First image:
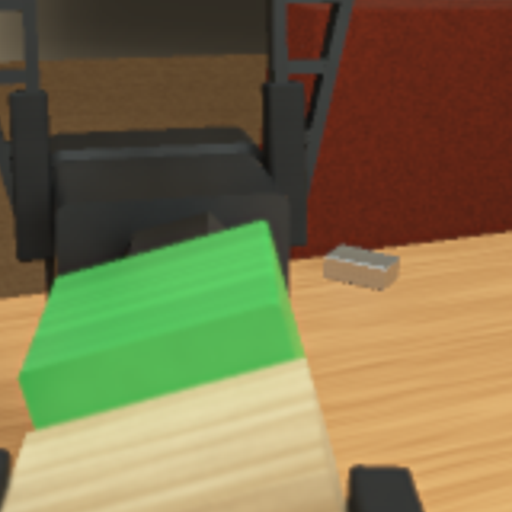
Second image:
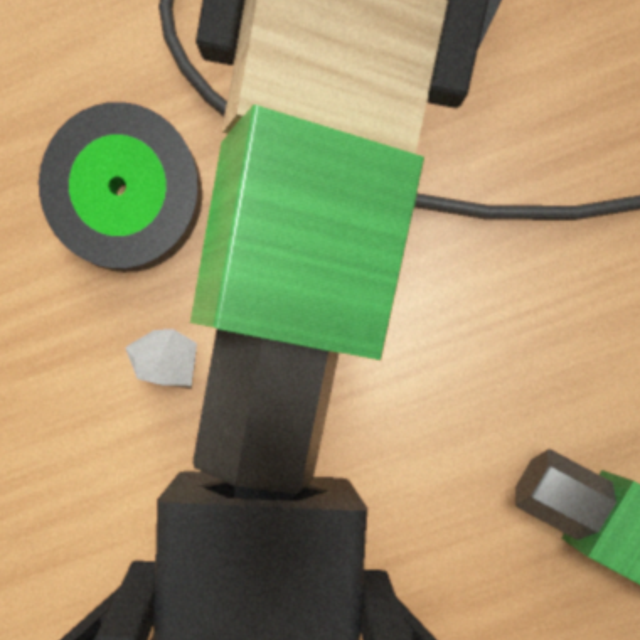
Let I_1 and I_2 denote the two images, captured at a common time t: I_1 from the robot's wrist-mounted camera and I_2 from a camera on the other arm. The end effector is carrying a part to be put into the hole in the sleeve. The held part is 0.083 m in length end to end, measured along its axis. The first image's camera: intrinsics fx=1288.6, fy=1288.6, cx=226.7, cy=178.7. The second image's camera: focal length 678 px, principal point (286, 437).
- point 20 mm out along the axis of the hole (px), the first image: (193, 349)
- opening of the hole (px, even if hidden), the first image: (175, 299)
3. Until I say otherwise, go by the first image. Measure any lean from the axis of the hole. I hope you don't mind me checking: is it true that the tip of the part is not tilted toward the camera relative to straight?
Yes
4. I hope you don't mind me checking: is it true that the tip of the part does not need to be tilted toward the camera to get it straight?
No
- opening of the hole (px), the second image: (263, 488)
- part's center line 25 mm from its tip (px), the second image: (280, 338)
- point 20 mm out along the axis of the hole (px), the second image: (268, 379)
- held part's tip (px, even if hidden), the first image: (190, 281)
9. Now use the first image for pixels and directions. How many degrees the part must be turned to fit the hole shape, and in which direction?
15° clockwise
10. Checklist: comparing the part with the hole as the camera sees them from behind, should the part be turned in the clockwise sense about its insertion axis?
Yes
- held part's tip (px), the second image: (253, 476)
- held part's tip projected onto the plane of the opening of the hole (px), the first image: (187, 275)
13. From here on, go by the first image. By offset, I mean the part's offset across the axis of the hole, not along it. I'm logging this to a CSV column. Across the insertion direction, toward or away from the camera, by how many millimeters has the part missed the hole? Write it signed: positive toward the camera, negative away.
3
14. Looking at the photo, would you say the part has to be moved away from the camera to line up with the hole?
Yes
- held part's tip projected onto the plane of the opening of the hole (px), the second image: (252, 491)
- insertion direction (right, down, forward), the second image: [-0.05, 0.99, 0.11]
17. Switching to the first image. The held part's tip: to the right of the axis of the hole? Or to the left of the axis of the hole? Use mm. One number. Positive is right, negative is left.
3
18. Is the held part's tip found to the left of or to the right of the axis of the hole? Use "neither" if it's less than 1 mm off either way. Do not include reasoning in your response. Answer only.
right
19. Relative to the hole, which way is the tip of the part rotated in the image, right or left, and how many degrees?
Right, 7 degrees
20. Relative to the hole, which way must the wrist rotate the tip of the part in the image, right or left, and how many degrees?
Left, 7 degrees
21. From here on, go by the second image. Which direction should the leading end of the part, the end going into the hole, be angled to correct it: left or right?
right
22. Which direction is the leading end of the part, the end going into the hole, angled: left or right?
left
